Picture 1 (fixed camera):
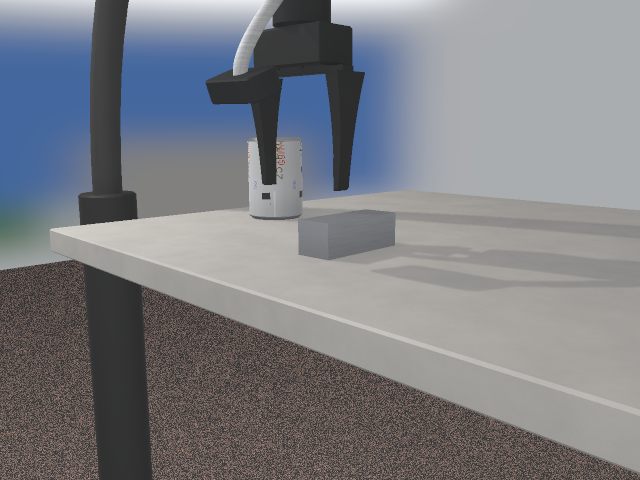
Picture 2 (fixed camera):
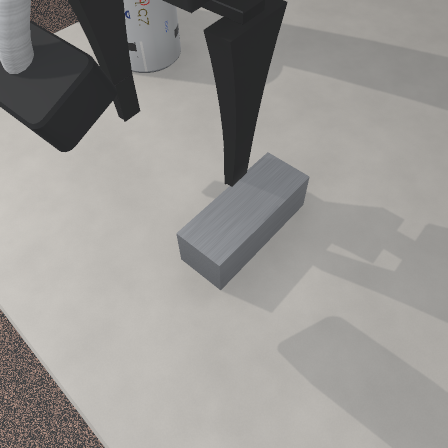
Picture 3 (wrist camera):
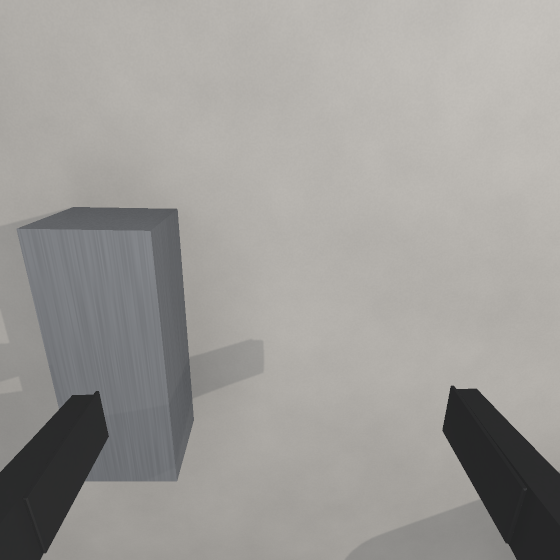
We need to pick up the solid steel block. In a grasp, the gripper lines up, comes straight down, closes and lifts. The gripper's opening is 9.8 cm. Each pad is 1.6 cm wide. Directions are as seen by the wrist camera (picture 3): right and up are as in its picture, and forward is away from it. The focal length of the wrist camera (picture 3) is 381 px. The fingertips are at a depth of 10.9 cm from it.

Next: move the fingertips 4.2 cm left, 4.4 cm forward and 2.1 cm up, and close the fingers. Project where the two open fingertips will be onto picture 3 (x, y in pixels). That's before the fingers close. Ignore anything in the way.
[50, 322] and [294, 318]

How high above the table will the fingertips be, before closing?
1.1 cm

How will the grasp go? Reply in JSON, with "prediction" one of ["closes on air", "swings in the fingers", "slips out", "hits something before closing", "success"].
{"prediction": "success"}

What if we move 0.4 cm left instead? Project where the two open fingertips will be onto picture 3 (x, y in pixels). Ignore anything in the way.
[89, 413] and [431, 408]

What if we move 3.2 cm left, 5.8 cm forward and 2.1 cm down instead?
[93, 415] and [316, 411]

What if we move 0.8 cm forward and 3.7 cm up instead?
[116, 282] and [434, 278]
